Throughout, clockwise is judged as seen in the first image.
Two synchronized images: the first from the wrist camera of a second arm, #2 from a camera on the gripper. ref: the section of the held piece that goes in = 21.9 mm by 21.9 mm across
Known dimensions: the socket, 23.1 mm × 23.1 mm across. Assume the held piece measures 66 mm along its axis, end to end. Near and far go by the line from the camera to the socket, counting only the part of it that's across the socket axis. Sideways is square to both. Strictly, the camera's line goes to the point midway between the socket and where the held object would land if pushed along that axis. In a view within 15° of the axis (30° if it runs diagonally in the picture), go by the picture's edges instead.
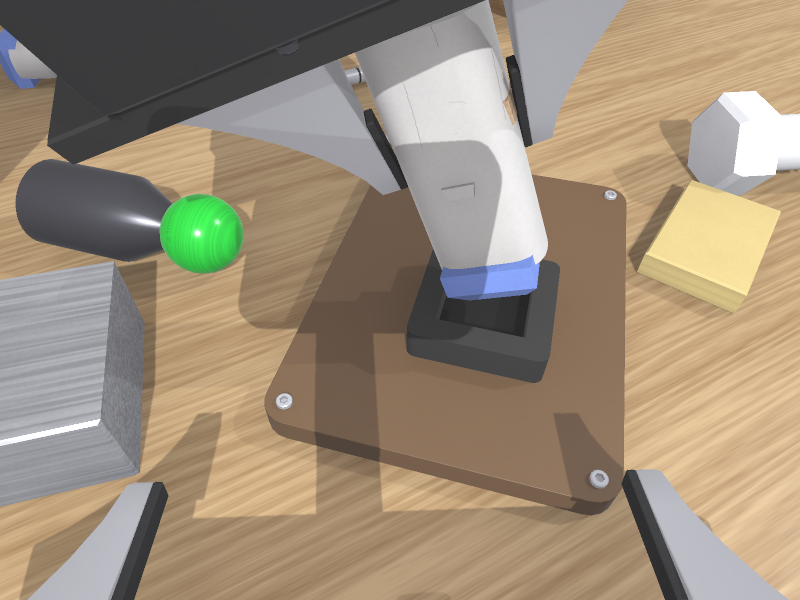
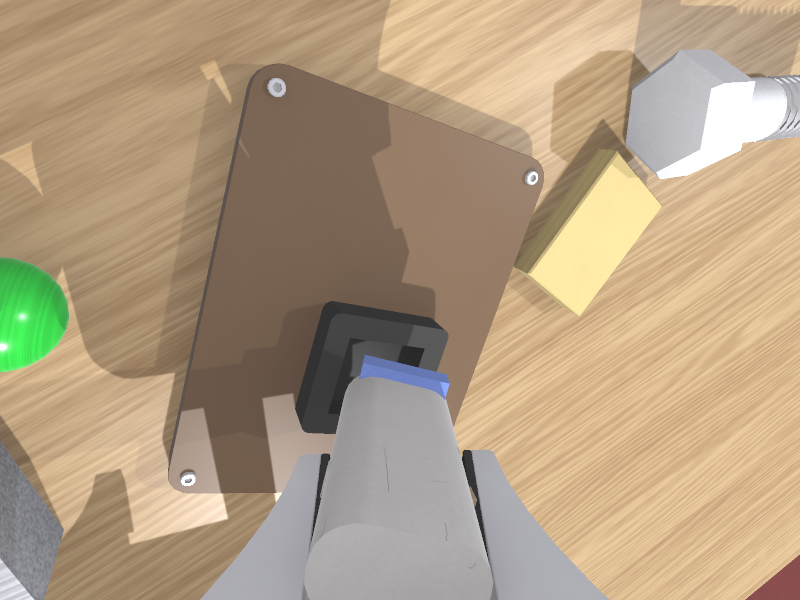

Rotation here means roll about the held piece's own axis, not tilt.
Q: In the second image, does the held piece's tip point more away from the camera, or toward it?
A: Away
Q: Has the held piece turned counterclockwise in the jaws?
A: No
